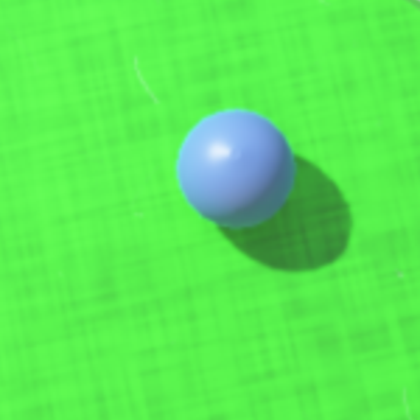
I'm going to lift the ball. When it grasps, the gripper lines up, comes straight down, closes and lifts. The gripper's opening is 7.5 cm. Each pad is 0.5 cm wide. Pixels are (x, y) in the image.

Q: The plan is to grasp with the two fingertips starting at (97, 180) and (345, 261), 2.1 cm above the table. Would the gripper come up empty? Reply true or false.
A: true
